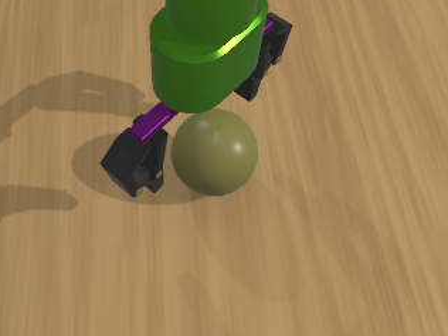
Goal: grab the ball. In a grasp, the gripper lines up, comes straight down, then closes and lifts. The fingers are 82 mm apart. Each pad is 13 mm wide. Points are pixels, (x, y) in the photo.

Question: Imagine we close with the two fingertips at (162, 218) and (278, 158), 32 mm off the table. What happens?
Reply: It slips out as the fingers close.
